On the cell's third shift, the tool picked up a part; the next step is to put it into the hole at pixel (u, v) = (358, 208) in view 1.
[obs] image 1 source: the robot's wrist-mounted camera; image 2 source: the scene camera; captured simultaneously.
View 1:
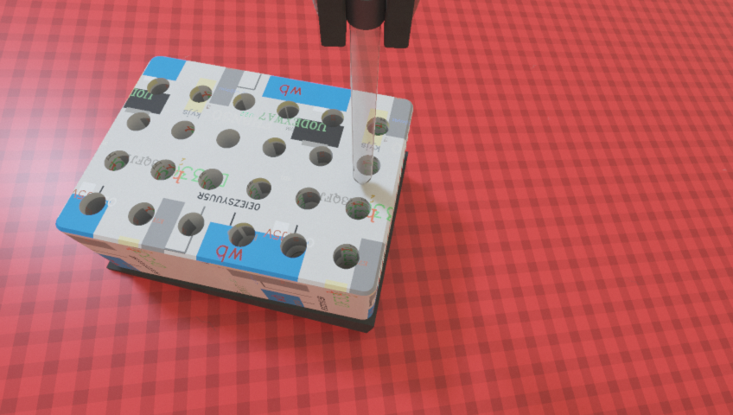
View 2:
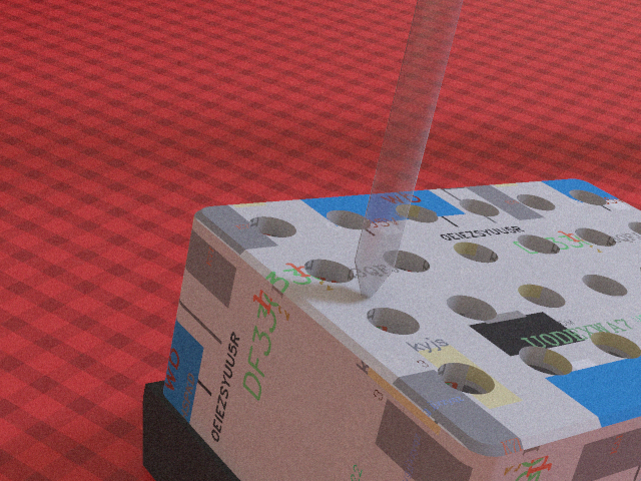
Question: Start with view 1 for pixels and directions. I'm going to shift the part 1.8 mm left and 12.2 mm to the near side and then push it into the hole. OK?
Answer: Yes. It's already straight, so go ahead.
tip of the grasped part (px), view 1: x=362, y=183
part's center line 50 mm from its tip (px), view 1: x=363, y=111
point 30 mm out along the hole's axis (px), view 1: x=358, y=173
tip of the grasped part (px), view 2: x=366, y=296
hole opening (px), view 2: x=329, y=270
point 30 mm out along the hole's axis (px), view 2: x=359, y=142
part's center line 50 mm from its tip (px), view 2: x=422, y=69
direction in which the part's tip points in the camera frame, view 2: [-0.21, 0.90, 0.39]
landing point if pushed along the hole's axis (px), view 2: x=365, y=297
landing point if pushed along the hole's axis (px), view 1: x=362, y=183
